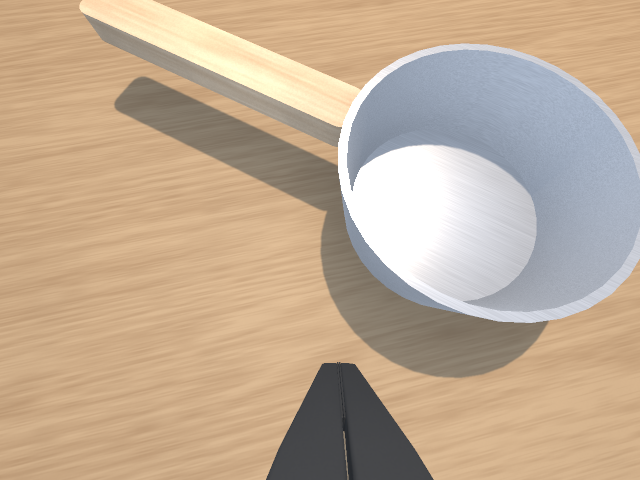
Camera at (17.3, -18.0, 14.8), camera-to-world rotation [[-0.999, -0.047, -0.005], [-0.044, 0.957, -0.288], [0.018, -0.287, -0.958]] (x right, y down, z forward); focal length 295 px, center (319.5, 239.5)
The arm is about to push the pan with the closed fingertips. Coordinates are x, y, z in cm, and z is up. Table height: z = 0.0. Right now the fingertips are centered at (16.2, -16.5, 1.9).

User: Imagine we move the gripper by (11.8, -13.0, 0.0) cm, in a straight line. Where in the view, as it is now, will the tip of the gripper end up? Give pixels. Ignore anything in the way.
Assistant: (120, 92)

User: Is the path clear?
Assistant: Yes.
